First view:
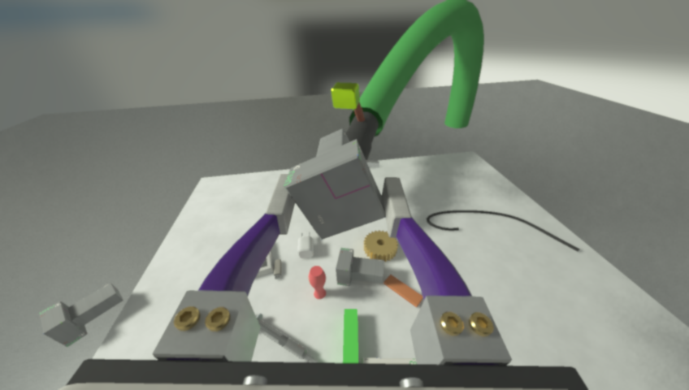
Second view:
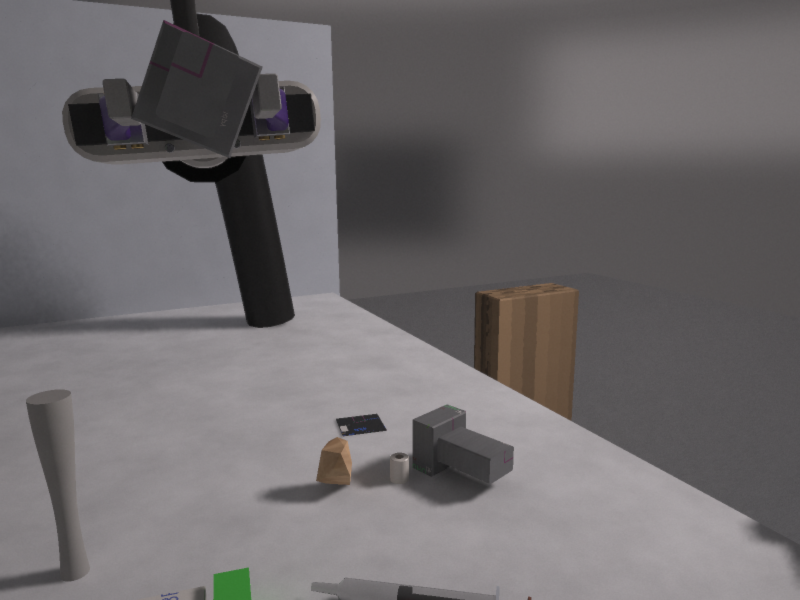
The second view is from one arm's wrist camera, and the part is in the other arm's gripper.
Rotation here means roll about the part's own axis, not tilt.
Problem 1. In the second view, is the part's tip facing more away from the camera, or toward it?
Toward
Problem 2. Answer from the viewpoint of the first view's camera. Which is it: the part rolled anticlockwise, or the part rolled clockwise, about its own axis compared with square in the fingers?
Anticlockwise
